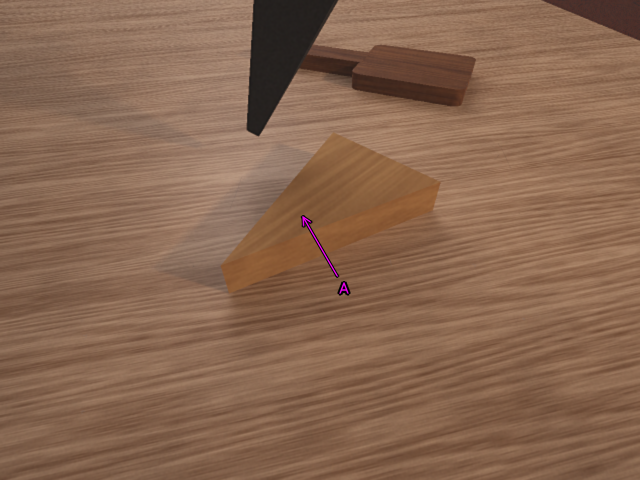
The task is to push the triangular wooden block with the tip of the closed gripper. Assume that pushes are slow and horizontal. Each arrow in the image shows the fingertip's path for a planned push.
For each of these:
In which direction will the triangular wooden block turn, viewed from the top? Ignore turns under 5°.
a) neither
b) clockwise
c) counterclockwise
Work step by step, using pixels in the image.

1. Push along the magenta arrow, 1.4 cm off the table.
Center of mass: (338, 199)
Path: (337, 276) to (303, 217)
Looking along the push, its line passes 2.4 cm left of the center of mass.
Pushing on the left turns it clockwise.
Answer: b
